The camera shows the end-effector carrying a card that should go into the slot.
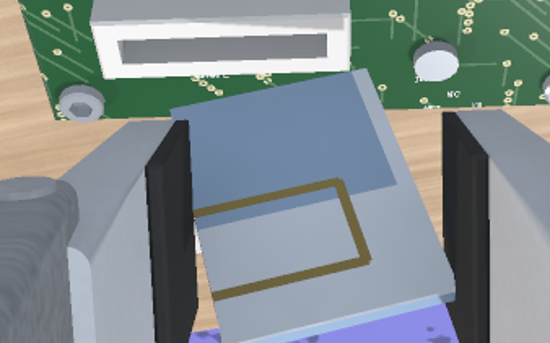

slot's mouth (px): (223, 49)
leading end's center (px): (269, 93)
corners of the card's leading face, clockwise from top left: (169, 107), (365, 66), (365, 78), (171, 119)
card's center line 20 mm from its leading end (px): (312, 226)
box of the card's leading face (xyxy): [169, 66, 365, 119]
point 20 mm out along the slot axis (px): (216, 174)
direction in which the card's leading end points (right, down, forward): [-0.25, -0.70, 0.67]
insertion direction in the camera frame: [-0.01, -0.72, 0.69]
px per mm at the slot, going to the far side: 5.7
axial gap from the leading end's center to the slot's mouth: 8 mm
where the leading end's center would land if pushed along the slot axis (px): (270, 44)
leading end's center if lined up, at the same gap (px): (220, 97)

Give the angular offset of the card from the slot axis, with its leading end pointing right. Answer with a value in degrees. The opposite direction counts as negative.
-13.6

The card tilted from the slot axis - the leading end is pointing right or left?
left

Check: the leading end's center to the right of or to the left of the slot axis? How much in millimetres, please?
right, 6 mm

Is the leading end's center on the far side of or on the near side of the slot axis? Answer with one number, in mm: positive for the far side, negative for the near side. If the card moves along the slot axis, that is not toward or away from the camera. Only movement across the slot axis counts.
-1

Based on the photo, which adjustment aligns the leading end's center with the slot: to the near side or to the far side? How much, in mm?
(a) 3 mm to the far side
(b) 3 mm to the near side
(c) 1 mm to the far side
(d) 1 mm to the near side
c
